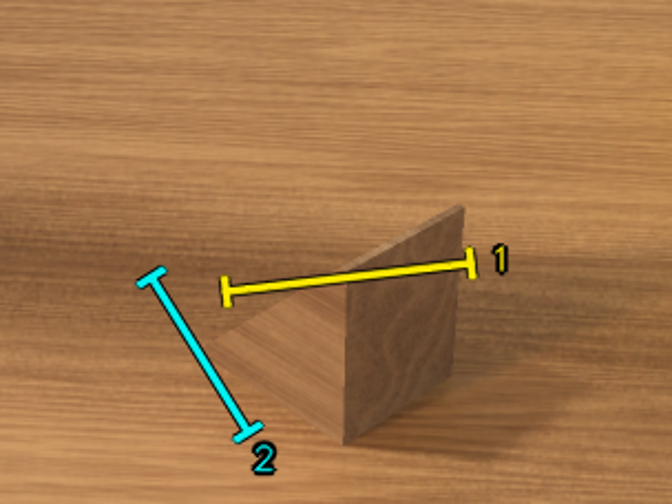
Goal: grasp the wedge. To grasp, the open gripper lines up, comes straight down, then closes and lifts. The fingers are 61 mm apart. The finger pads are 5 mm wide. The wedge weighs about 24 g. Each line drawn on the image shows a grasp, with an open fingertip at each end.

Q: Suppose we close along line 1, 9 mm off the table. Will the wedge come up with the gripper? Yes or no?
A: No
